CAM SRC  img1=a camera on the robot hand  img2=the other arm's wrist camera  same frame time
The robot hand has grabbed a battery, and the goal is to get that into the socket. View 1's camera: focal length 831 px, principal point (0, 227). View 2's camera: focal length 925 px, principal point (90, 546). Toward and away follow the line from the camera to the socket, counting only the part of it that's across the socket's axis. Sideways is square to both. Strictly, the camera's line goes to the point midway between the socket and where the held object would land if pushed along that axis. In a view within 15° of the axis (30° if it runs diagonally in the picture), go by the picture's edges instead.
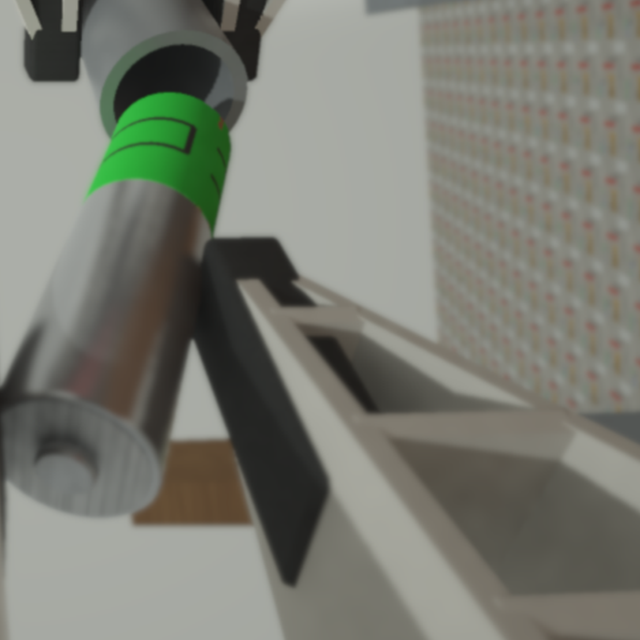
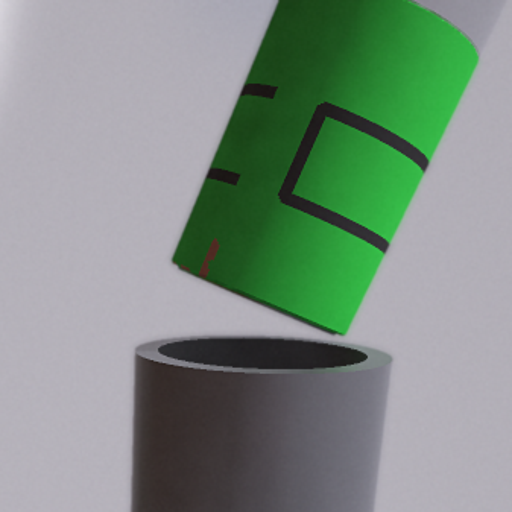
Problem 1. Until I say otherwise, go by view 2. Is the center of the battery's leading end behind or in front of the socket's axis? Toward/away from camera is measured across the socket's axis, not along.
behind
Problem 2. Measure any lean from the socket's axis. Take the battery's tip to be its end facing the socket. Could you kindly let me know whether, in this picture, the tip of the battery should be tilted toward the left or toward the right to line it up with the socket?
The tip should be tilted toward the right.
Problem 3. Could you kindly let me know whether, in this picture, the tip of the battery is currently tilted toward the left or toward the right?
The tip is tilted toward the left.
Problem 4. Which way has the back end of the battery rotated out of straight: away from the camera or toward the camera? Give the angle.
Away from the camera, 5.0°
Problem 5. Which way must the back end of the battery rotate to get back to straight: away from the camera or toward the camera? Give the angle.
Toward the camera, 5.0°
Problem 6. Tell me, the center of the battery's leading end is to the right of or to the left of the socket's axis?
left
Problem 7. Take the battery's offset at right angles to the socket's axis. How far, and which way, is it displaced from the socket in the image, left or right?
0.6 mm left
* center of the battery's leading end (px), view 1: (172, 144)
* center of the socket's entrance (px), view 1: (173, 100)
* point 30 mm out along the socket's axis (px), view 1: (243, 250)
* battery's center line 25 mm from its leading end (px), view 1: (132, 266)
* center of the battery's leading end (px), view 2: (255, 302)
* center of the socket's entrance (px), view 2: (260, 351)
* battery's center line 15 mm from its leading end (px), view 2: (347, 98)
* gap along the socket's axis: 0.30 cm
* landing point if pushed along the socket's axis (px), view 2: (252, 343)
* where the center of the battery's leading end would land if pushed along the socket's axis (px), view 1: (167, 132)
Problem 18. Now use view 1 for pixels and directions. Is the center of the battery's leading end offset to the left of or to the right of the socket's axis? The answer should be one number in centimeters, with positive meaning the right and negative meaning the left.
-0.23
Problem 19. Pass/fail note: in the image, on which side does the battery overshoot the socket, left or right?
Left
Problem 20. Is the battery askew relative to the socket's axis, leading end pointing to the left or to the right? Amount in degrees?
right, 19.2 degrees
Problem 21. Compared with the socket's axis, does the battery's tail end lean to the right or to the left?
left
